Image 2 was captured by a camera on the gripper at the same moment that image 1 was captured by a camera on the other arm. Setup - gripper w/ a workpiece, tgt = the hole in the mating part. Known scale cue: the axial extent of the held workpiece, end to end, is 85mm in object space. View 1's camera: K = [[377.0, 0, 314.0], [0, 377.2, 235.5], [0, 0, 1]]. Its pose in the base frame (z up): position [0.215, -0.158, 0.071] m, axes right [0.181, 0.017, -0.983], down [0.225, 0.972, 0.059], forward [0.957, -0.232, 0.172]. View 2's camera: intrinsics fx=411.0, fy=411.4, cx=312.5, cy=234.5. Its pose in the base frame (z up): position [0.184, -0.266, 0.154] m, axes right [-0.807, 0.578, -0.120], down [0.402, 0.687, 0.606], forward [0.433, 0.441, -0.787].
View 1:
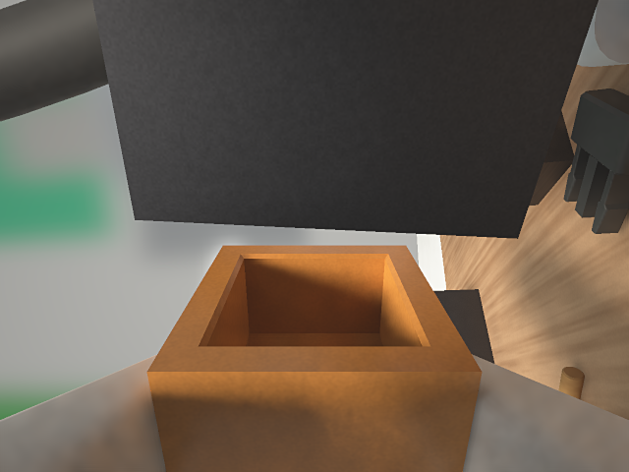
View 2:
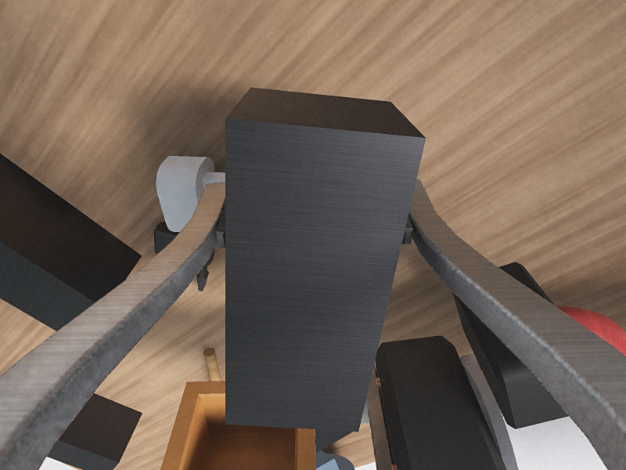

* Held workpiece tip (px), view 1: (325,170)
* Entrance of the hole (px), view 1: (314,289)
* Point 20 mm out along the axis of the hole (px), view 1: (314,202)
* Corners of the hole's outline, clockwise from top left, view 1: (243,255), (385,255), (423,343), (205,343)
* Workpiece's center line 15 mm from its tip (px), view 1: (332,53)
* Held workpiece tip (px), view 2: (294,376)
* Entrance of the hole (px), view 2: (241,439)
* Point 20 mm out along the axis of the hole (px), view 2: (235,403)
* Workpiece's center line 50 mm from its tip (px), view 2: (309,241)
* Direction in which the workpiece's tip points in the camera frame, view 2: [-0.10, 0.88, 0.47]
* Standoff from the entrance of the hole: 30.4 mm
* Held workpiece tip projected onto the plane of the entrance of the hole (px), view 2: (298,434)
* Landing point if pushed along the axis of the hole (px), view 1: (323,347)
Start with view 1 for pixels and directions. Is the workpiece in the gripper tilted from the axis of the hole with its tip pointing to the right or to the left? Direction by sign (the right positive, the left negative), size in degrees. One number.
-3
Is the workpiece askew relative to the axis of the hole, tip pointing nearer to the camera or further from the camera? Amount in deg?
Further, 7°
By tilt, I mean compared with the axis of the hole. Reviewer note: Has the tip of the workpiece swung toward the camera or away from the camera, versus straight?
The tip has swung 7° away from the camera.
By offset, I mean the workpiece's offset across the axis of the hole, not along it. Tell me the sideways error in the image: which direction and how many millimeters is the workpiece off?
Right, 1.8 mm
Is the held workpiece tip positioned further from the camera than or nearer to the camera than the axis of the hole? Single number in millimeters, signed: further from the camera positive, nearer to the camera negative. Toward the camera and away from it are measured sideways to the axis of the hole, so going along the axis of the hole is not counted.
-20.1
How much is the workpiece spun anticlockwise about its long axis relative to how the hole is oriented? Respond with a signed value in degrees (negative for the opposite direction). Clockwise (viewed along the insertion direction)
-1
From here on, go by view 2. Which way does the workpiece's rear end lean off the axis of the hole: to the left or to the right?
Right
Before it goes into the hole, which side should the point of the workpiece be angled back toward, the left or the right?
It should be angled back toward the right.
